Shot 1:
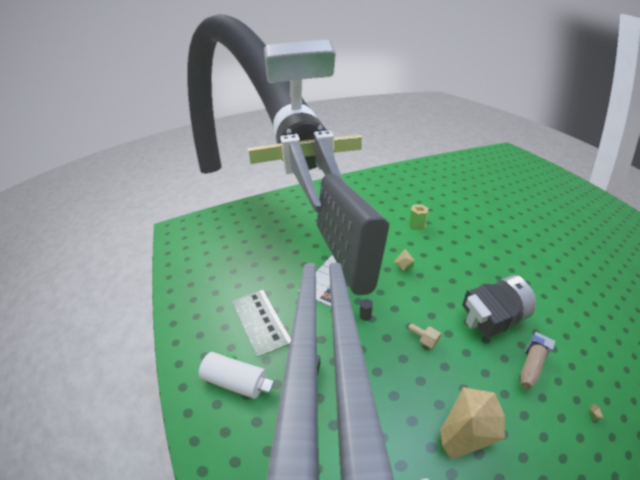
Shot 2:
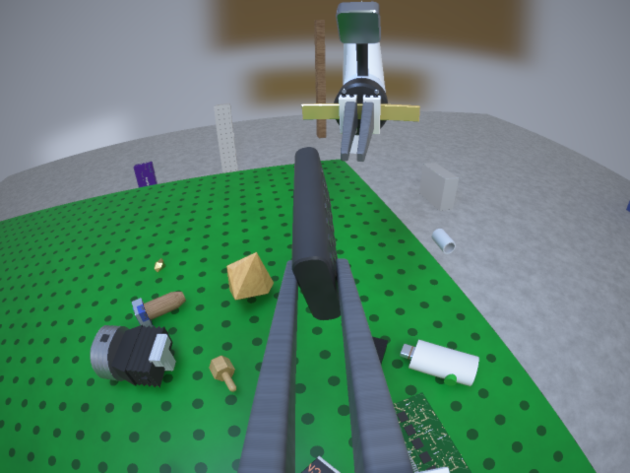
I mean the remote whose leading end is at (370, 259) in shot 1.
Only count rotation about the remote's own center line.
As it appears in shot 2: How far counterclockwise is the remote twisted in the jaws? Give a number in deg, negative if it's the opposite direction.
12
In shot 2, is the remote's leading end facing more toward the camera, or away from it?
away
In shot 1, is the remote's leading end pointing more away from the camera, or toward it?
toward
